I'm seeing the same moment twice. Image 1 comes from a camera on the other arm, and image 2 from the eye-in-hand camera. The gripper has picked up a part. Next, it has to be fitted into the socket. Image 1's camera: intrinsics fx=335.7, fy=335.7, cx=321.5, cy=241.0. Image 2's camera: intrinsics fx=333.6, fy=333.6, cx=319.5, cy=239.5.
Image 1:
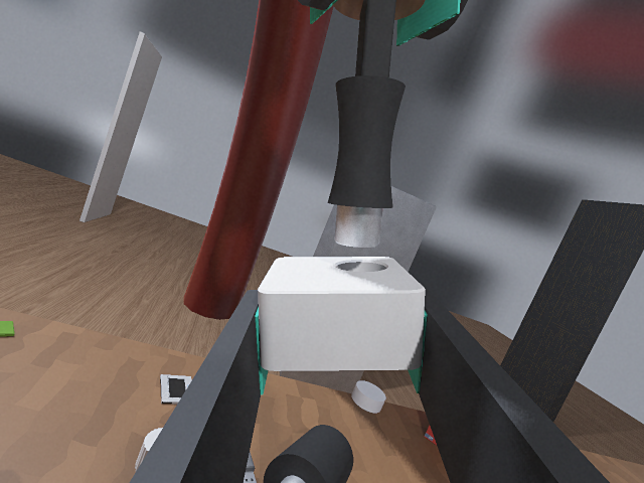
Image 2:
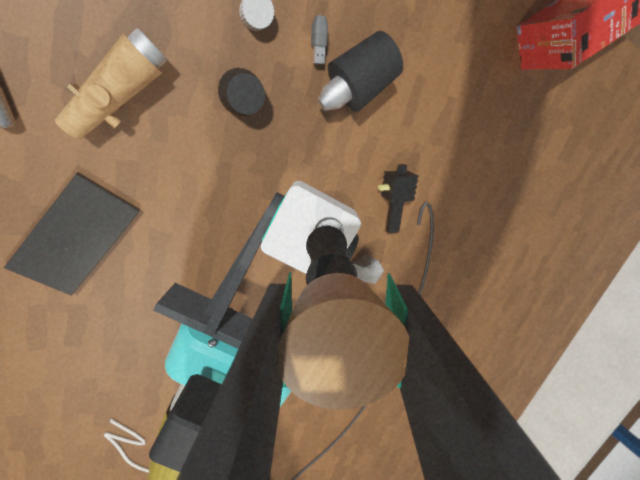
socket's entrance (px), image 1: [361, 265]
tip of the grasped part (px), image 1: [356, 243]
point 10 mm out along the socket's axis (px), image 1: [361, 228]
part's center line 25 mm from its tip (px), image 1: [365, 145]
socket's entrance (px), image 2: [329, 232]
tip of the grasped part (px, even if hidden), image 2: [325, 237]
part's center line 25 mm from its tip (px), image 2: [328, 260]
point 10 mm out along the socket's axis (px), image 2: [329, 238]
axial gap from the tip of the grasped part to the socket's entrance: 6.3 mm
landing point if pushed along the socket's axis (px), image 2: [325, 233]
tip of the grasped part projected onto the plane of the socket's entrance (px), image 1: [356, 266]
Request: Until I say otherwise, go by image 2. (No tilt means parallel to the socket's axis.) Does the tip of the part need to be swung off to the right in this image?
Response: Yes.
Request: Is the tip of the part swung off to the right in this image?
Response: No.
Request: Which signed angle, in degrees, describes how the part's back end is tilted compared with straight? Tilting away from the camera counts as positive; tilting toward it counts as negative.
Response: +3.2°
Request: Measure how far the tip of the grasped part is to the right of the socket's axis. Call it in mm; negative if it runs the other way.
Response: -1.8
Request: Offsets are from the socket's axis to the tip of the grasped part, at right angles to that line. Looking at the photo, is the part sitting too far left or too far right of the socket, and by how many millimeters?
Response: Too far left, 1.8 mm
